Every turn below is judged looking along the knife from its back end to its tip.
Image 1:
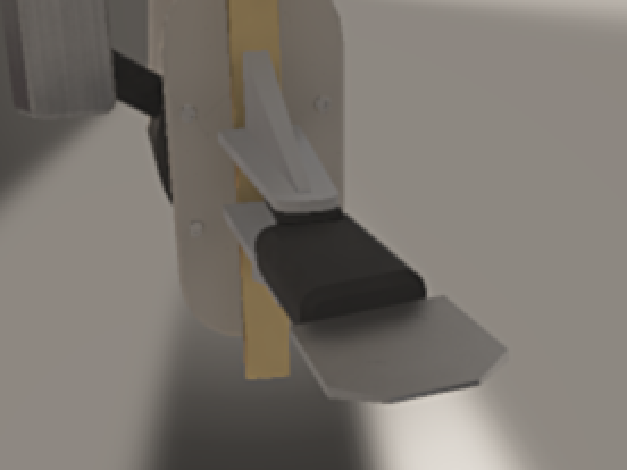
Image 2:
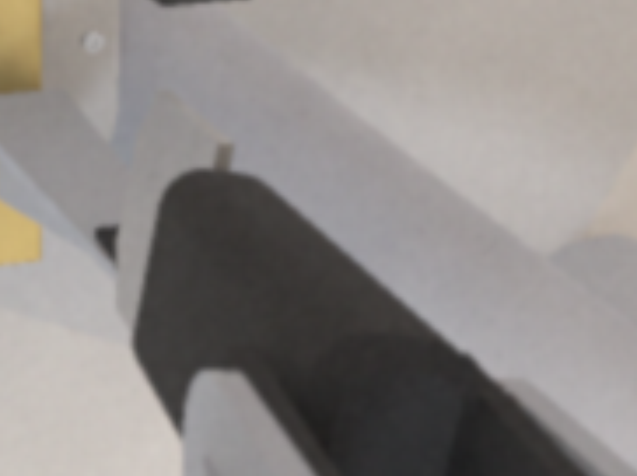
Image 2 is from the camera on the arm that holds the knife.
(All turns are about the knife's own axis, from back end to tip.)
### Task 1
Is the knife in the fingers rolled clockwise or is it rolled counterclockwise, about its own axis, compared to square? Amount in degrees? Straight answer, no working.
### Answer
clockwise, 6°
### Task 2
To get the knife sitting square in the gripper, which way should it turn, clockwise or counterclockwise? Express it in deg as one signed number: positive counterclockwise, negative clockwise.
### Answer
+6
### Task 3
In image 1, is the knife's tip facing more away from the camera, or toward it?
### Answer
toward
